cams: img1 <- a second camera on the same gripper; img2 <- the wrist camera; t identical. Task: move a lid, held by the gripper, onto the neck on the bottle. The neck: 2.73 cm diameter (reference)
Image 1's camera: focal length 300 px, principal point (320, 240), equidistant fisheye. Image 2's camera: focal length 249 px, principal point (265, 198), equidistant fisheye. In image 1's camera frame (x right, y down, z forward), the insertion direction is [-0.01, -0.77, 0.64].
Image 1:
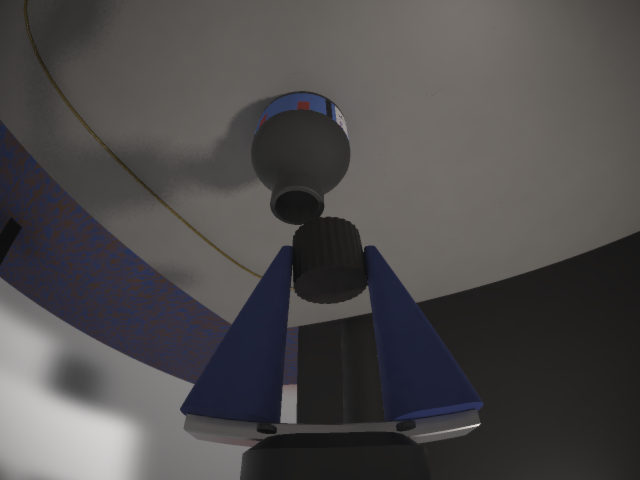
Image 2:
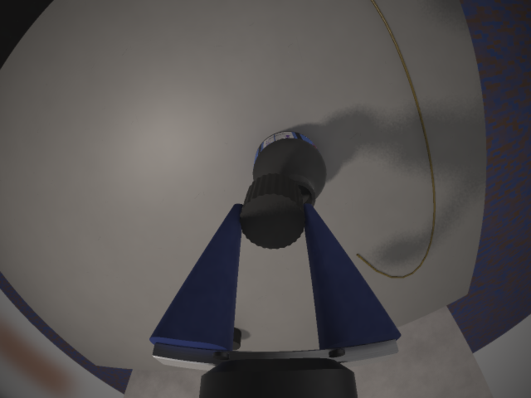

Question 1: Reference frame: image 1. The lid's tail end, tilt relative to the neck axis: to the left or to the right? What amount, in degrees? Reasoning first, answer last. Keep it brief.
Leading end at (326, 240)
20 mm back along its center line: (330, 274)
If it were straight, that would be at (327, 274)
The difference has a component of 2.7 px to the right
At about 2.23 px/mm, that's 2.7 / 2.23 = 1.2 mm
Its tail end leans asin(1.2 / 20) = 3° that way, so its leading end points to the left
Final answer: right, 3 degrees
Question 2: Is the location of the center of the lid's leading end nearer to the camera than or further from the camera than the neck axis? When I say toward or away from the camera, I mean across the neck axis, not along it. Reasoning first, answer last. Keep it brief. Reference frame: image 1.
Image 1: leading end at (326, 240), neck at (297, 207)
Image 2: leading end at (274, 199), neck at (295, 200)
Let g be the gap along the axis, d the offset away from image 1's camera, and s the offset to the right in image 1
s ≈ 14.6 mm
In image 1 it looks 15.0 mm out along the axis: 0.7 g + 0.72 d - 0.05 s = 15.0
In image 2 it looks -3.2 mm out along the axis: 0.47 g - 0.85 d - 0.24 s = -3.2
Solving: g = 14.6 mm, d = 7.7 mm
Final answer: further
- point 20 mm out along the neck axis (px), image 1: (295, 237)
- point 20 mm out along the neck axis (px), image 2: (298, 215)
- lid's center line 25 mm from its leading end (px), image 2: (272, 221)
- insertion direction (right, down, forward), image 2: [0.01, -0.45, 0.89]
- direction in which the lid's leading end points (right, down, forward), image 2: [0.07, -0.46, 0.89]
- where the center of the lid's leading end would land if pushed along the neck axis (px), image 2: (273, 188)
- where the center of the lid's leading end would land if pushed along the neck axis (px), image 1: (325, 218)
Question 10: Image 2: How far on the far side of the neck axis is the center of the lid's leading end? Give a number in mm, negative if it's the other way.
-10.4
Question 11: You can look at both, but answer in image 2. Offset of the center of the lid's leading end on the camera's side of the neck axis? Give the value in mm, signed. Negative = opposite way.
10.4
